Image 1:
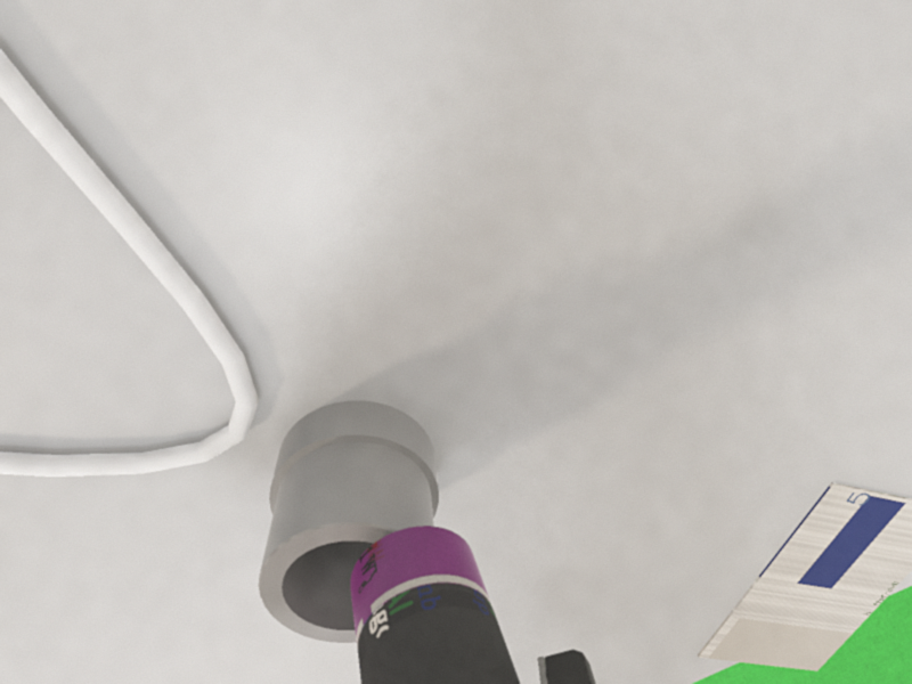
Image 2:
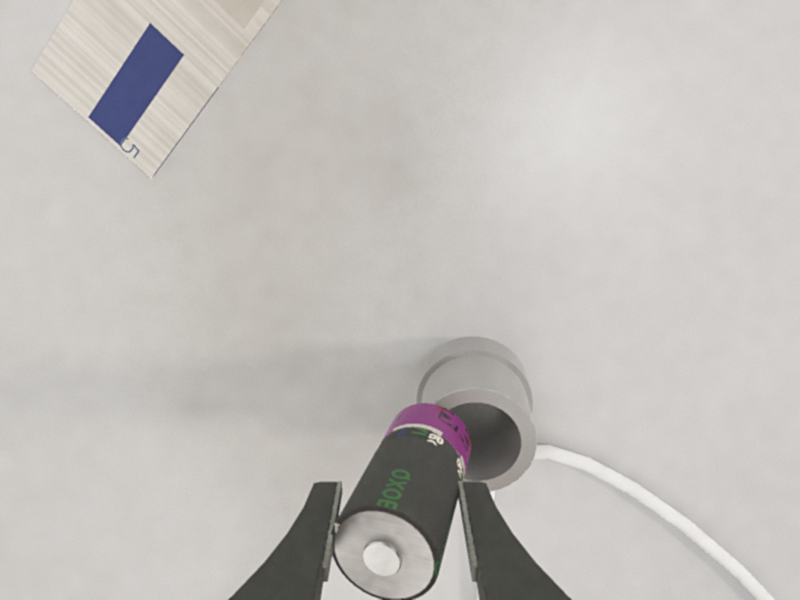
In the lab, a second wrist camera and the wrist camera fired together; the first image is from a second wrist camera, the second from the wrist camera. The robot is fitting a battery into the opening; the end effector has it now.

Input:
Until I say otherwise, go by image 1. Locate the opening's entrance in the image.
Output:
(349, 588)
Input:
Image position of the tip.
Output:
(413, 573)
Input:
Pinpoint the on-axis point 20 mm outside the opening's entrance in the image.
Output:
(343, 679)
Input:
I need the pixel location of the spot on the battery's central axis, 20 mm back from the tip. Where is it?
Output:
(433, 658)
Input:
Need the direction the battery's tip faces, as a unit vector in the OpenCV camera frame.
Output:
[-0.24, -0.42, 0.88]
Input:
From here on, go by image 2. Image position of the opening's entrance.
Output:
(475, 442)
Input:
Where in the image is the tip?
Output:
(429, 440)
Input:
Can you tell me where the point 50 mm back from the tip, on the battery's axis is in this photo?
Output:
(382, 555)
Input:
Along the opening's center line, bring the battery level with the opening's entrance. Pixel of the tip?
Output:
(430, 436)
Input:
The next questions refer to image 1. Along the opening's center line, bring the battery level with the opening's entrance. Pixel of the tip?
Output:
(413, 566)
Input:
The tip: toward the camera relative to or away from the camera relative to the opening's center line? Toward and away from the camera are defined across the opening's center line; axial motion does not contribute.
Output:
Toward
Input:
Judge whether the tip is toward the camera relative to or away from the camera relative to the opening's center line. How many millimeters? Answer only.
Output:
Toward, 6.1 mm
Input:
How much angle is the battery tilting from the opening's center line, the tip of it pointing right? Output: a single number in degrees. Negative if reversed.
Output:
-8.0
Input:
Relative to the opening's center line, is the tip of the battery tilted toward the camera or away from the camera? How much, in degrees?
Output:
Away, 4.4 degrees
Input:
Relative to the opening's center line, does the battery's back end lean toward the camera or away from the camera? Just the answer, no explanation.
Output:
Toward
